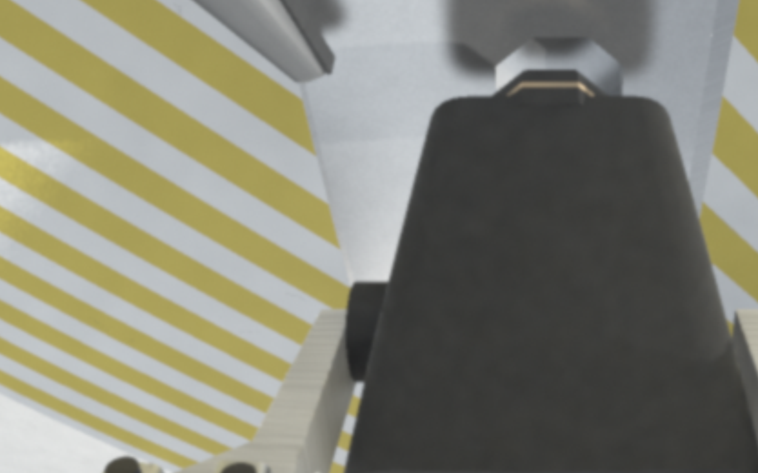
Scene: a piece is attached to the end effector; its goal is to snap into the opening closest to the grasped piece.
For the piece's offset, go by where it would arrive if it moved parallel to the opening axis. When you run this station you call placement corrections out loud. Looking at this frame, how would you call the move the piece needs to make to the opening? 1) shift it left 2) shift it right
2
